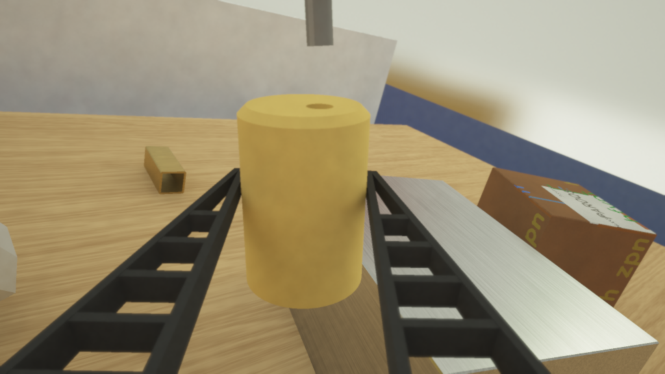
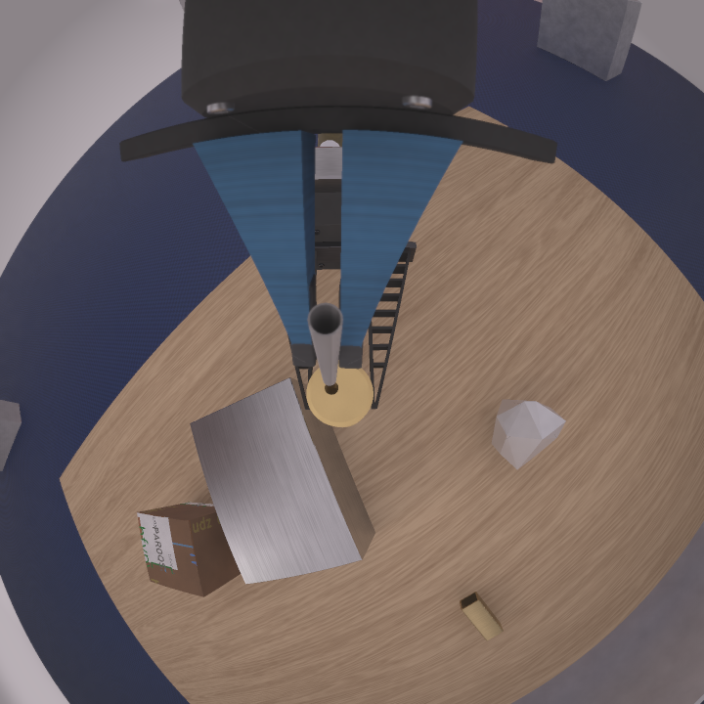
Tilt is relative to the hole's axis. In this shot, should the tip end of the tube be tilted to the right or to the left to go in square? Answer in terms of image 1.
It should be tilted to the left.

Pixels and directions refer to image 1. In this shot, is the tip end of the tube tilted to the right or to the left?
It's tilted to the right.

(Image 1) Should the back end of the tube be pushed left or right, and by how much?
Right, 3°

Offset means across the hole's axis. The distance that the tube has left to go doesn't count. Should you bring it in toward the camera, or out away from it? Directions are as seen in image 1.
Out away from it
